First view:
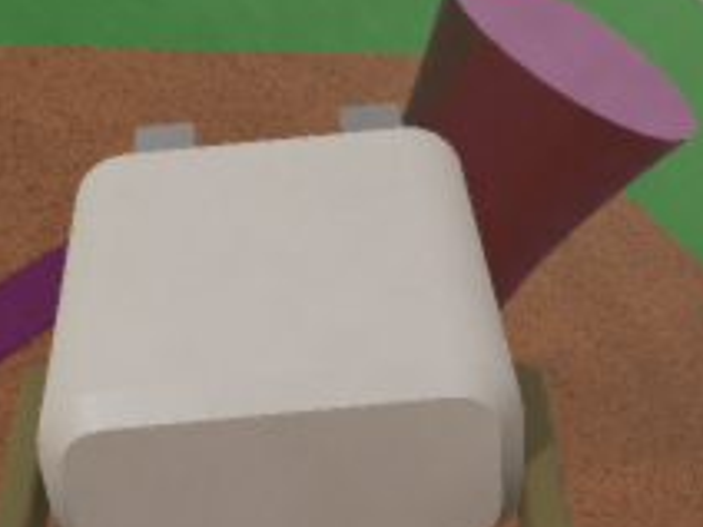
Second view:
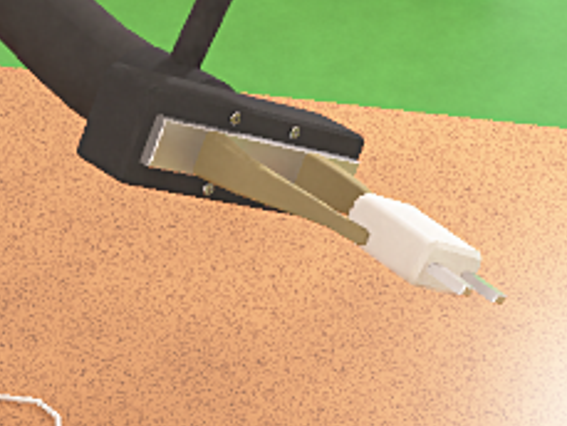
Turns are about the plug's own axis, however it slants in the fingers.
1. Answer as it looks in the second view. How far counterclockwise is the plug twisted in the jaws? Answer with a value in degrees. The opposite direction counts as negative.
-4
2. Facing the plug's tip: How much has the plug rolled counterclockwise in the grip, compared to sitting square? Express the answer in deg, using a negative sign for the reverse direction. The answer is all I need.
-4
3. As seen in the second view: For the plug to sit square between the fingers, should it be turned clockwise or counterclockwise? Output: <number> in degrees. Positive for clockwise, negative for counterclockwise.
-4
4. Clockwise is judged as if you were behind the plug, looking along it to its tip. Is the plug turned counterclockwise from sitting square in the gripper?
Yes
